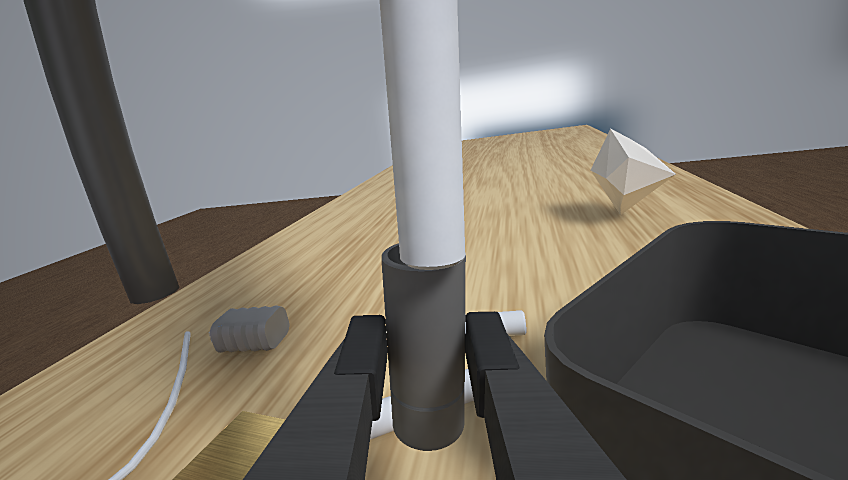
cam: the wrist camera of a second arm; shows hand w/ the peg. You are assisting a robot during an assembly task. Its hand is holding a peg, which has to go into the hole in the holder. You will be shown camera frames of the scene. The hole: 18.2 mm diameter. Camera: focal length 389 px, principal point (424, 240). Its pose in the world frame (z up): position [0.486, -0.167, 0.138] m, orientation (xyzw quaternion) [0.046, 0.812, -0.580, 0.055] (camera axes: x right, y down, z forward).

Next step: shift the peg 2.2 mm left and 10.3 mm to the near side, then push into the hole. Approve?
No. That move goes the wrong way. Tilt the peg's rear end 3 degrees to the near side, pivoting on its tip. Move the peg 2.2 mm left and 10.3 mm to the far side. Then guide it straight in.

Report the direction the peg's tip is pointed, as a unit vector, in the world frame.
[0.08, 0.05, -1.00]

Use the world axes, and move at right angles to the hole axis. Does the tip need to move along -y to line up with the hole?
Yes

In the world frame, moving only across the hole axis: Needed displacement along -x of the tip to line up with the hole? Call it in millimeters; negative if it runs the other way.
-2.1

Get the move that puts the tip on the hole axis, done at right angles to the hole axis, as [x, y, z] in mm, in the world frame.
[2.1, -10.4, 0.3]
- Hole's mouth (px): (423, 252)
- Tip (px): (432, 260)
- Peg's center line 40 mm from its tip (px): (422, 68)
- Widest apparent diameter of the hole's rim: 72 px
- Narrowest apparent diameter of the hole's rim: 26 px
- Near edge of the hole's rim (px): (423, 266)
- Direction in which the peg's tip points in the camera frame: [0.06, 0.96, 0.27]
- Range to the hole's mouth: 9.8 cm
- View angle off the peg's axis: 71 degrees
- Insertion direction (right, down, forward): [0.03, 0.94, 0.33]
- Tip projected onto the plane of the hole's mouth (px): (433, 268)
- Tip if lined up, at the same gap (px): (423, 244)
